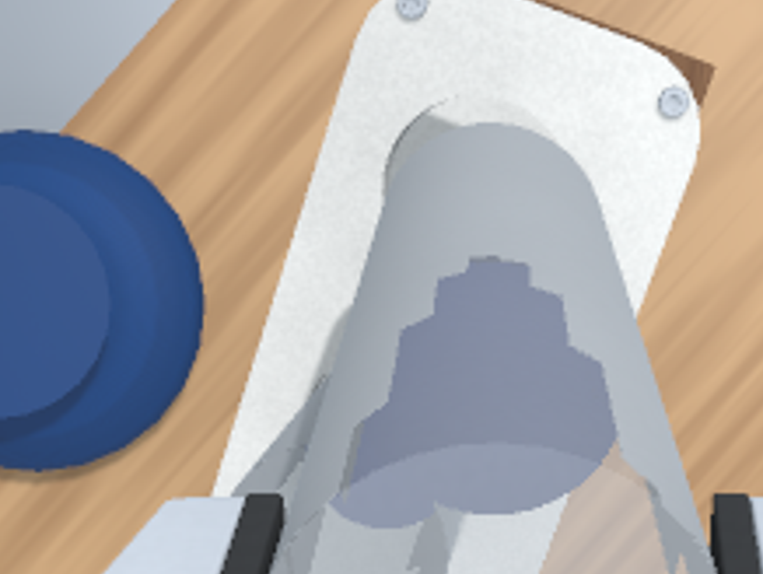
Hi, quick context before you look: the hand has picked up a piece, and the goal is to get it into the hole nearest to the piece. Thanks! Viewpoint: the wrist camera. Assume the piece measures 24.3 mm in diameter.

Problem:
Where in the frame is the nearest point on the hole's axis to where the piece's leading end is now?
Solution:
[453, 220]
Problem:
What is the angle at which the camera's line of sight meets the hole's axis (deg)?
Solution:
6.3
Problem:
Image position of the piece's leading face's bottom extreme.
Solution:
[493, 328]
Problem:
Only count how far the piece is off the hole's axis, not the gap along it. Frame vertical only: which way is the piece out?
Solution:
Toward the bottom
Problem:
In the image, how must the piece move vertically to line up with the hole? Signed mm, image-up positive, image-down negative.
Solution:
+1.4 mm
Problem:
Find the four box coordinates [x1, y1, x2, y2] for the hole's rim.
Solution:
[382, 95, 572, 287]
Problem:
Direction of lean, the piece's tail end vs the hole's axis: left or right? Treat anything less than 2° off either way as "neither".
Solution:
Right
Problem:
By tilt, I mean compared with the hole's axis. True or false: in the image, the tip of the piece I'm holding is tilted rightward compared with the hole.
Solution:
False
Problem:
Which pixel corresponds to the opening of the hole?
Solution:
[477, 192]
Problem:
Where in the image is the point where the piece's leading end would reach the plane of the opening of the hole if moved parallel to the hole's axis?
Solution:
[508, 203]
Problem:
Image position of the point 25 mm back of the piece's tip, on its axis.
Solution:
[492, 296]
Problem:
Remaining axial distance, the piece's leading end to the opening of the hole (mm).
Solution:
Hard to tell when looking along the axis: about 21 to 41 mm. A look from the side would help.
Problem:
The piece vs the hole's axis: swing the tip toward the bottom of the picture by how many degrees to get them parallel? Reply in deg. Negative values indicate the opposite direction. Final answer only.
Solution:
7.3
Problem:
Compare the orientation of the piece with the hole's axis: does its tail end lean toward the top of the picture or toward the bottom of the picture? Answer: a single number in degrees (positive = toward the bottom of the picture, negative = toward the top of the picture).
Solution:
7.3
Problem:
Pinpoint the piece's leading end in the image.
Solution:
[492, 232]
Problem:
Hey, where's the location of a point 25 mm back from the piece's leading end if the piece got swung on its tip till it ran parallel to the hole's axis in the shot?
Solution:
[475, 262]
